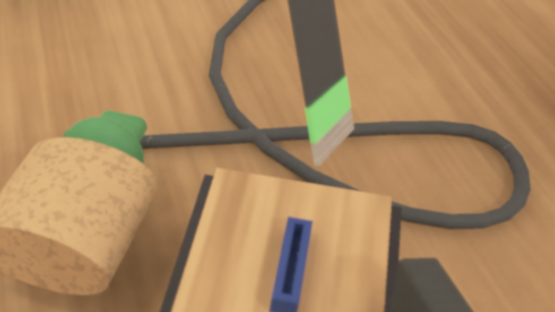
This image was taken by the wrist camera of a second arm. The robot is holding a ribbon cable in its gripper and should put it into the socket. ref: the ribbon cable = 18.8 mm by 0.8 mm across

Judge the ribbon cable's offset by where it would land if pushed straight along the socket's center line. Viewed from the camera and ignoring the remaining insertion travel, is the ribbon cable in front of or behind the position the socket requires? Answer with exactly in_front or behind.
behind
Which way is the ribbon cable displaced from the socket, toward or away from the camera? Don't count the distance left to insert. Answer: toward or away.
away
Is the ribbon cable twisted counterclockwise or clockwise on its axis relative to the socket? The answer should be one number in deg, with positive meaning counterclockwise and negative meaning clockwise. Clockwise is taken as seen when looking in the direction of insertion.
-13.4
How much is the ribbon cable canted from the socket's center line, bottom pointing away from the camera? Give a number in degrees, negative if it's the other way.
-20.3
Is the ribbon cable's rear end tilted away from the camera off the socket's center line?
Yes
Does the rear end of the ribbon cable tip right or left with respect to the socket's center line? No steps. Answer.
Left
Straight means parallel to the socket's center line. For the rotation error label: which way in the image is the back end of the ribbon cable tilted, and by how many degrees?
Left, 19.9°
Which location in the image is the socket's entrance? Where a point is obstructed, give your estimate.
(293, 256)
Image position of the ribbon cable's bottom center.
(335, 146)
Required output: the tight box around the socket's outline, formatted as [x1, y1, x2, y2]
[282, 222, 303, 294]
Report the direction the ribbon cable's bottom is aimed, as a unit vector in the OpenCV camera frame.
[0.25, 0.90, 0.37]
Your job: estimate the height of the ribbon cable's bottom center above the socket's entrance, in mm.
29.0 mm
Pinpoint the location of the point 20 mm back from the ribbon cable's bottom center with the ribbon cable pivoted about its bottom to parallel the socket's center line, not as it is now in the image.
(358, 47)
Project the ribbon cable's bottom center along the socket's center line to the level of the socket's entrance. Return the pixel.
(310, 255)
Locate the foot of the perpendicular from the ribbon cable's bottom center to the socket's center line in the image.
(315, 147)
